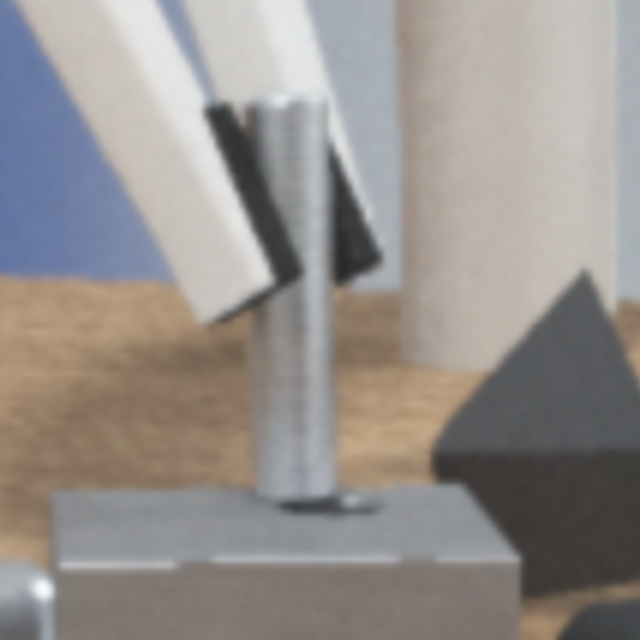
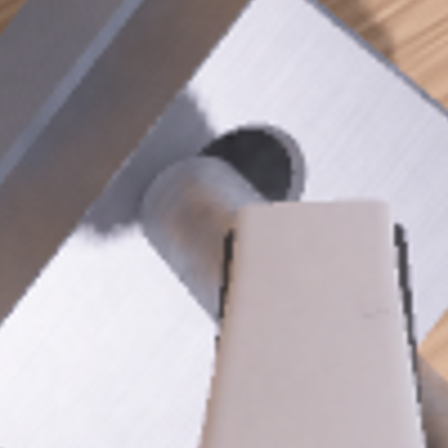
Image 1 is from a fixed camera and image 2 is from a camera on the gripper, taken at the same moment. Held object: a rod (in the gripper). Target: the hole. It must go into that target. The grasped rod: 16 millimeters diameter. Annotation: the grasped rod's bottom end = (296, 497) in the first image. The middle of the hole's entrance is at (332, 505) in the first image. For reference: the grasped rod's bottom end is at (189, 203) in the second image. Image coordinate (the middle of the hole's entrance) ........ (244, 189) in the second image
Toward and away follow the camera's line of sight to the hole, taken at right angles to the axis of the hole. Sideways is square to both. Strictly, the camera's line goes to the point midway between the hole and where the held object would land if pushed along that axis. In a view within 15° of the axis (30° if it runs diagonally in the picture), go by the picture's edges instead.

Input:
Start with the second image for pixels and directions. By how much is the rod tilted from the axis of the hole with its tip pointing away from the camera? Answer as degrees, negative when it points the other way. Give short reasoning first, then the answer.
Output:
If it were straight, the rod would be seen about 37° from end-on
It's seen about 36° from end-on
Its back end leans 37 - 36 = 1° toward the camera, so its tip points away from the camera
Answer: 1

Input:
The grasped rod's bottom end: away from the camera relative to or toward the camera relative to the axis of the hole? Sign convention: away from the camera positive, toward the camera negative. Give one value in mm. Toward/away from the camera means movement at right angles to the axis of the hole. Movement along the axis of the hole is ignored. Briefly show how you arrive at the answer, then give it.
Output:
The second image: tip at (189, 203), hole at (244, 189)
The first image: tip at (296, 497), hole at (332, 505)
Let g be the gap along the axis, d the offset away from the second image's camera, and s the offset downward in the second image
s ≈ 6.8 mm
In the second image it looks -4.3 mm out along the axis: 0.62 g + 0.79 d - 0.02 s = -4.3
In the first image it looks 1.5 mm out along the axis: 0.98 g - 0.19 d = 1.5
Solving: g = 0.4 mm, d = -5.6 mm
Answer: -5.6

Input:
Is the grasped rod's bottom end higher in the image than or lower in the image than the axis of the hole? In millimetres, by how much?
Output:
6.8 mm lower
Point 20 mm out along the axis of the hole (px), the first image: (333, 398)
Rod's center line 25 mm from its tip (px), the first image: (292, 364)
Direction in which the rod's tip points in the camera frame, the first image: [0.06, 0.98, 0.19]
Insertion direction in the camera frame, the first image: [0.02, 0.98, 0.21]
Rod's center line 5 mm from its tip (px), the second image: (203, 219)
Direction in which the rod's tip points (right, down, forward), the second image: [-0.43, -0.31, 0.85]
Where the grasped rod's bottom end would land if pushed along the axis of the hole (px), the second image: (188, 202)
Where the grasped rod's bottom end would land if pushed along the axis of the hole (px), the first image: (296, 499)
